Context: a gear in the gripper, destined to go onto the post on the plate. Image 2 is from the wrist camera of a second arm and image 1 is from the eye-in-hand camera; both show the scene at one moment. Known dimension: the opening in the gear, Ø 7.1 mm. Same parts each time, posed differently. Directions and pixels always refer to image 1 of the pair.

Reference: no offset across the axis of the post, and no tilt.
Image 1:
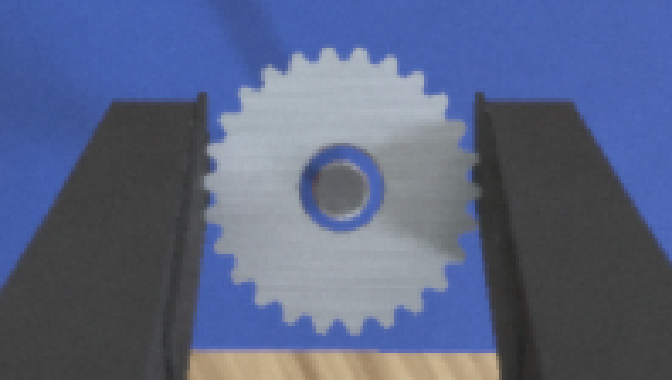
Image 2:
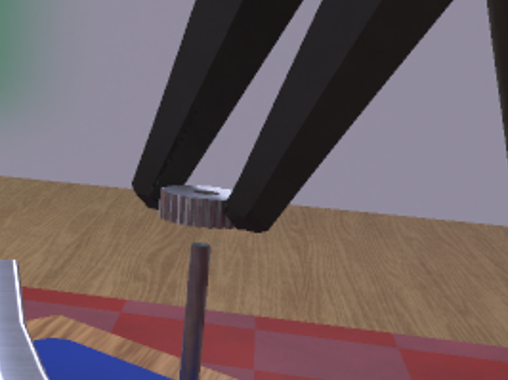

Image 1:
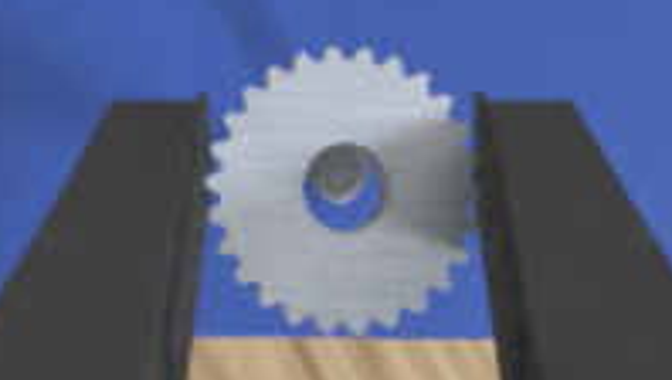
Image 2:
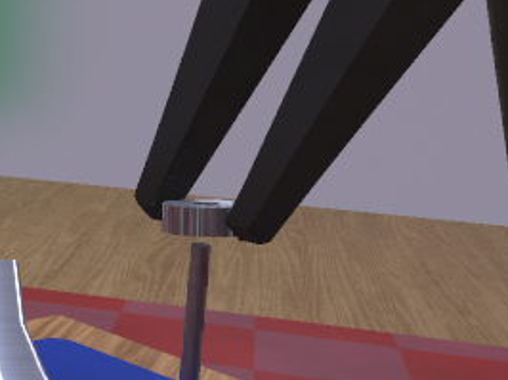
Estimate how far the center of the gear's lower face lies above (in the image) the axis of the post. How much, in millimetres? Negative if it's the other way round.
-1.7
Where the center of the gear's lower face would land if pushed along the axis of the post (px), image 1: (337,189)

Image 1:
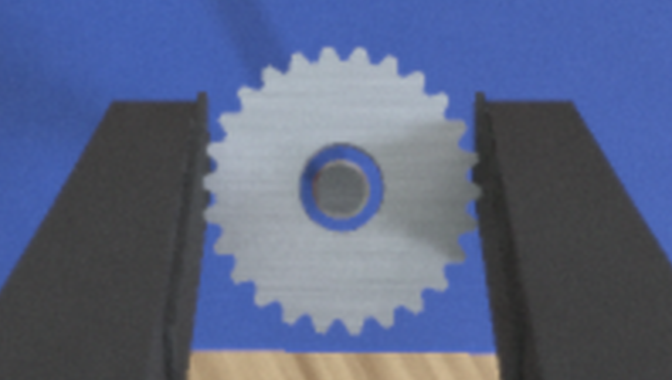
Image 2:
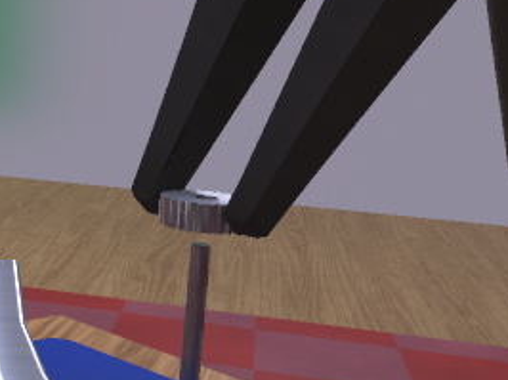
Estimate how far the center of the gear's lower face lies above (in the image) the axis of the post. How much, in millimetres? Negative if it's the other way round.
0.0
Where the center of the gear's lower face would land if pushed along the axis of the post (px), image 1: (341,189)

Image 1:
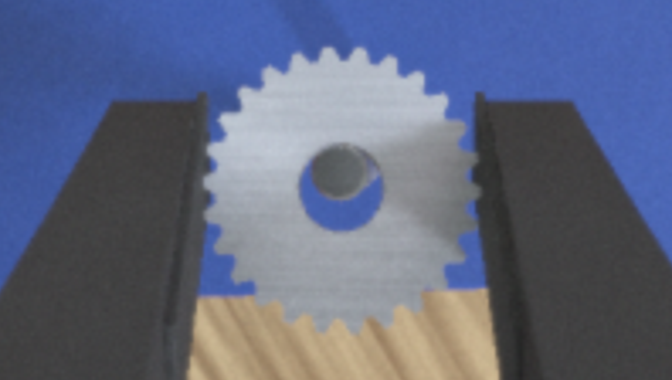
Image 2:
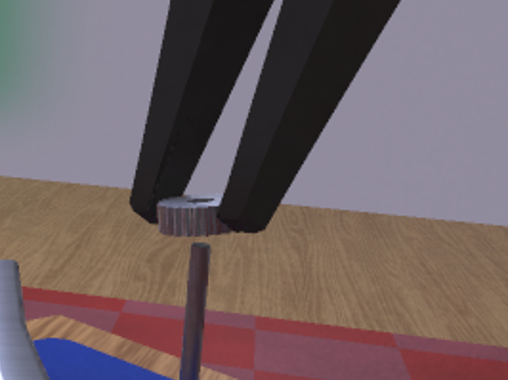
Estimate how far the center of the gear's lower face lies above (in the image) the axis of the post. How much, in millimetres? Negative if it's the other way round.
-1.1
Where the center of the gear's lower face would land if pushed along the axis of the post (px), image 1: (346,184)

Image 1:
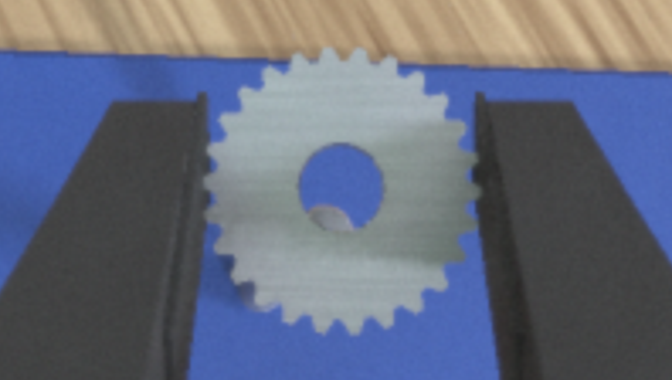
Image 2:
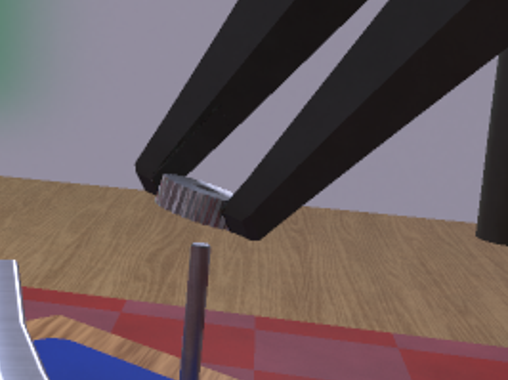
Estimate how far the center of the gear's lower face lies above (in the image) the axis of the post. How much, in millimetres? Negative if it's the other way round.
2.6
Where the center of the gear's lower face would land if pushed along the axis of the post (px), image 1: (325,203)
